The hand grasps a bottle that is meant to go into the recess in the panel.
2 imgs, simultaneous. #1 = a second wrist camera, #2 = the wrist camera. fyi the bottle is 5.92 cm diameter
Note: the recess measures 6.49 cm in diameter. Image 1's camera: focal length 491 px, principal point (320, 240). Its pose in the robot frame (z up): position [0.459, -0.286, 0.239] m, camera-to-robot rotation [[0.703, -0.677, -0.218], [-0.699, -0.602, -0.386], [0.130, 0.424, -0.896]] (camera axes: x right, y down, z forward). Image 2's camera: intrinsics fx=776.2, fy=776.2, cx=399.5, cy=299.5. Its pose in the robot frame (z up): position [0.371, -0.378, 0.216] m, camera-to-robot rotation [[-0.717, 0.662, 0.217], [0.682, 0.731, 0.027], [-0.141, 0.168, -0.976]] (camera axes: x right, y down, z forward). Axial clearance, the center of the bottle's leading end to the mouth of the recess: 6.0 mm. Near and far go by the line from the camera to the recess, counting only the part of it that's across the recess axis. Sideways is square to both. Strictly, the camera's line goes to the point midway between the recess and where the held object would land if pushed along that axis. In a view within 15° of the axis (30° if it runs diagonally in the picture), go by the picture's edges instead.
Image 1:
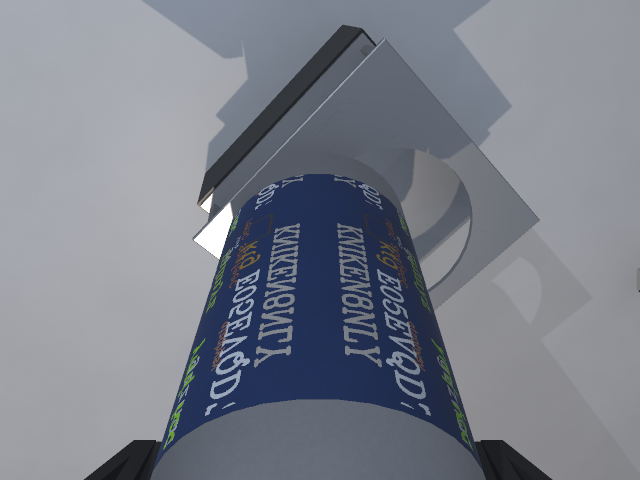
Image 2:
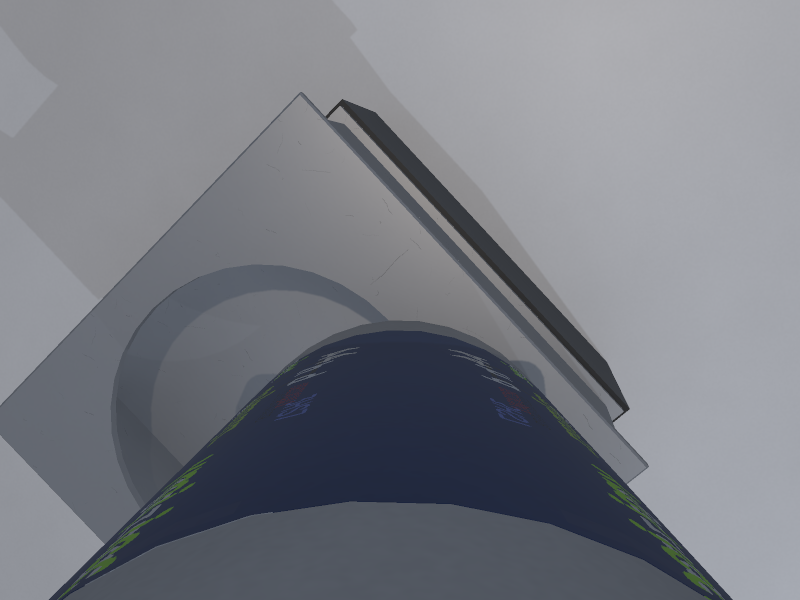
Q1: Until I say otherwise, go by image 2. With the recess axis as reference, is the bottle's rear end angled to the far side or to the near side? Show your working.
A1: Leading end at (401, 481)
30 mm back along its center line: (399, 545)
If it were straight, that would be at (372, 564)
The difference has a component of 29.5 px to the near side
At about 6.38 px/mm, that's 29.5 / 6.38 = 4.6 mm
Its rear end leans asin(4.6 / 30) = 9° that way, so its leading end points to the far side
=> near side

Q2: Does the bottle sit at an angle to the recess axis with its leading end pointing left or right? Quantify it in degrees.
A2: left, 4°

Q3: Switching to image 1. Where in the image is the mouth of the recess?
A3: (388, 233)

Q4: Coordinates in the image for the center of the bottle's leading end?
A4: (319, 230)

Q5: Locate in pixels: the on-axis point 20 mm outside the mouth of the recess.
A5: (403, 258)

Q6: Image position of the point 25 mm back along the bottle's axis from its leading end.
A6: (318, 271)

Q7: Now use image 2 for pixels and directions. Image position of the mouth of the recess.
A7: (269, 431)

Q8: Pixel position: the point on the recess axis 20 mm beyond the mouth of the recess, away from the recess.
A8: (232, 471)

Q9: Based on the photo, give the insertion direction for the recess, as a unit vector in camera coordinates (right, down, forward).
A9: [0.14, -0.17, 0.98]

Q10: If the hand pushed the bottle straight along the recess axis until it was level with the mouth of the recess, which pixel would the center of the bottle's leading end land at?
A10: (405, 469)

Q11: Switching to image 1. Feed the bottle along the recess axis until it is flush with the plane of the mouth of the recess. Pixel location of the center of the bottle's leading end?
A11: (316, 223)

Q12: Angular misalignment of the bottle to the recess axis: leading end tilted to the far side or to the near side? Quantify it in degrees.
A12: near side, 2°

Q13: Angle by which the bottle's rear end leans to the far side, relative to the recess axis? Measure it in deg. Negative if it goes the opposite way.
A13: 2
